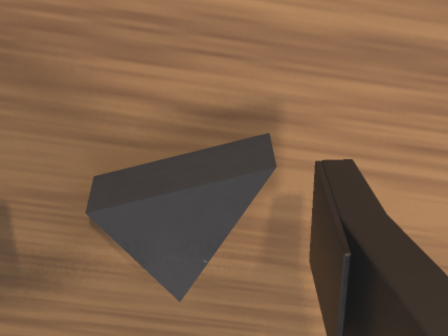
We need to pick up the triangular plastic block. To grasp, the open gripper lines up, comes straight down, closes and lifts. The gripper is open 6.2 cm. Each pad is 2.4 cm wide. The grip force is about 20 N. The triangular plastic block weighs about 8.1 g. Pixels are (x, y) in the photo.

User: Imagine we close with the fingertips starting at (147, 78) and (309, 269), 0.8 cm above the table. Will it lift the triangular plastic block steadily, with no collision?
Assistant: Yes
